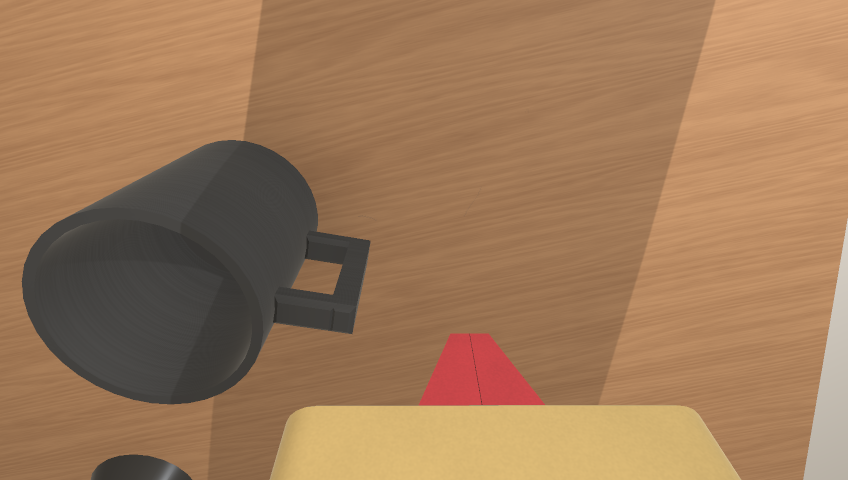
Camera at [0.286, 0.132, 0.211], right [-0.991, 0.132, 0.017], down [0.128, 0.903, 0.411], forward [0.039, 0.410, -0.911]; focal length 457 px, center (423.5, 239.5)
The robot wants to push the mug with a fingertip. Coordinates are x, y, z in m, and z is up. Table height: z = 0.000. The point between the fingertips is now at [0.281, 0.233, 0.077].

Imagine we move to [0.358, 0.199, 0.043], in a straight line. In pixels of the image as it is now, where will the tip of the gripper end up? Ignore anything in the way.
[261, 241]

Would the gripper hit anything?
Yes
